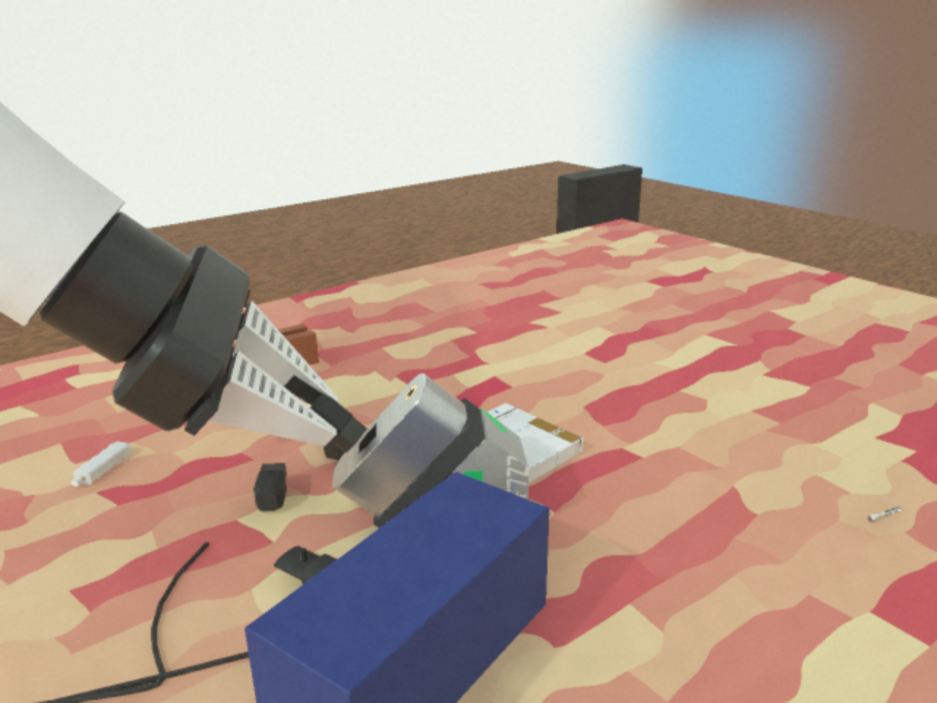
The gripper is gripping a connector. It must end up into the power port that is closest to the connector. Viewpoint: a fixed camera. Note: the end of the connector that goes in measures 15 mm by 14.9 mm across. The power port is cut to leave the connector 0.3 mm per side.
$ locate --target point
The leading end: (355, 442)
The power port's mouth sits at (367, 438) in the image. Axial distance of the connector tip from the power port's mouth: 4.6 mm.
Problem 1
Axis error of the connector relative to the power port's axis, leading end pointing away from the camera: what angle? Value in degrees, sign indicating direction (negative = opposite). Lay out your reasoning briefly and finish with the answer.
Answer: If it were straight, the connector would be seen about 74° from end-on
It's seen about 86° from end-on
Its back end leans 86 - 74 = 12° away from the camera, so its leading end points toward the camera
Answer: -12
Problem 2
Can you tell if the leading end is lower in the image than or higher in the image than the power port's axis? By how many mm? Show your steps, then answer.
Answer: Leading end at (355, 442), power port at (367, 438)
Gap along the axis ≈ 4.6 mm
Pushed straight in, it lands at (361, 446)
Its miss has a component of 9.7 px down in the image
Scale that way ≈ 1.74 px/mm
Offset = 9.7 / 1.74 = 5.6 mm
Answer: lower, 5.6 mm
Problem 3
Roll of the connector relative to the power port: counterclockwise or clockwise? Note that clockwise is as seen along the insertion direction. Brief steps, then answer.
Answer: Across its leading end, its midline runs from (349, 450) to (362, 434)
Matched to the power port, that would run from (352, 447) to (358, 437)
So it's rolled about 29° clockwise
Answer: clockwise
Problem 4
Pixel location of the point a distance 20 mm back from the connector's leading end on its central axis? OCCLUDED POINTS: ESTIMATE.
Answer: (329, 420)
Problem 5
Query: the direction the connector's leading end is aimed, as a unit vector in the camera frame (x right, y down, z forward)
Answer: [0.75, 0.65, 0.10]
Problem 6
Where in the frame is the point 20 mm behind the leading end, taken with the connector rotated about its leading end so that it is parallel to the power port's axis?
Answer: (328, 423)
